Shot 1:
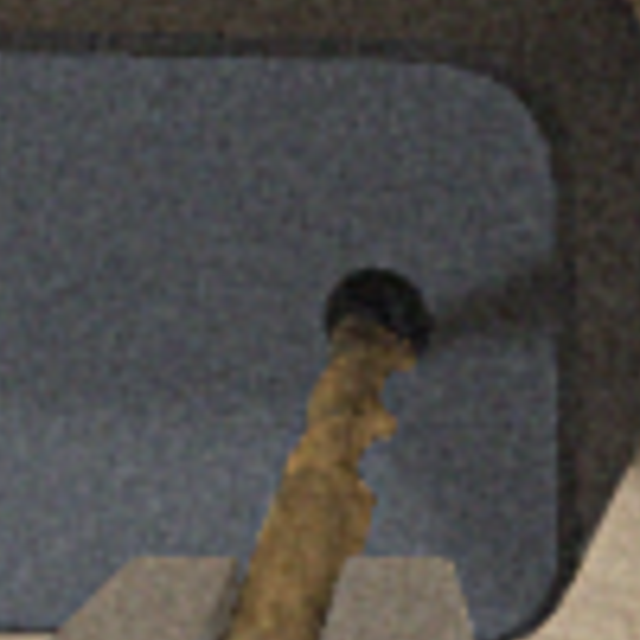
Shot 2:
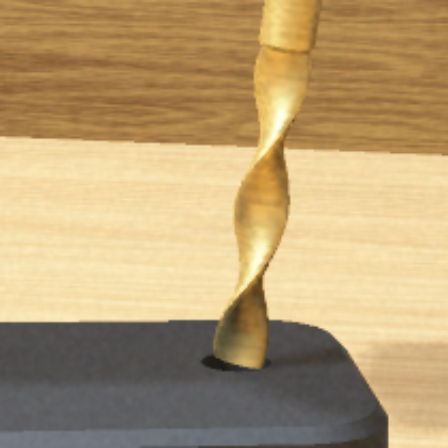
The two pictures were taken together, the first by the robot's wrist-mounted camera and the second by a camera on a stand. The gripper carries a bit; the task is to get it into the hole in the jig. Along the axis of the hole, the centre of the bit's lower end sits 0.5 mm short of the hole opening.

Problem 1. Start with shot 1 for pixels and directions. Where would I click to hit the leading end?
(376, 344)
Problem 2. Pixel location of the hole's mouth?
(376, 321)
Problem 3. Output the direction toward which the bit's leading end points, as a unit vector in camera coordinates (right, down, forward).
[0.00, -0.37, 0.93]
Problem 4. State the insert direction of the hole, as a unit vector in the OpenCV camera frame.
[0.13, -0.35, 0.93]
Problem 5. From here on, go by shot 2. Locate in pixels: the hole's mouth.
(236, 362)
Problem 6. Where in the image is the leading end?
(238, 361)
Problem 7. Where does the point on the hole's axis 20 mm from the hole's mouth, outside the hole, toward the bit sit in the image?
(239, 173)
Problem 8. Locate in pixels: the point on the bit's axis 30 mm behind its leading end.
(281, 77)
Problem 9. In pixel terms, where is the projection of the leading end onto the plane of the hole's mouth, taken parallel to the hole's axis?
(237, 365)
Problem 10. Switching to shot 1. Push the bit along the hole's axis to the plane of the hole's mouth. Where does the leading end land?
(377, 342)
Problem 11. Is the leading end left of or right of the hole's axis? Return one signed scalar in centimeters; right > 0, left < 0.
0.00
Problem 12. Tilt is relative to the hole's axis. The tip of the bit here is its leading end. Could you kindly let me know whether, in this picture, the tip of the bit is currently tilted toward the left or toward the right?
The tip is tilted toward the left.
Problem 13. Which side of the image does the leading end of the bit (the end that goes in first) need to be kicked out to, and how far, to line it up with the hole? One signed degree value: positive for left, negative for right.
-7°
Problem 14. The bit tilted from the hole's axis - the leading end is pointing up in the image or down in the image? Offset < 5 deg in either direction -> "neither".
neither
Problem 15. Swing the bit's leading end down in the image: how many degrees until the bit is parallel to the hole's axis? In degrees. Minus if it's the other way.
1
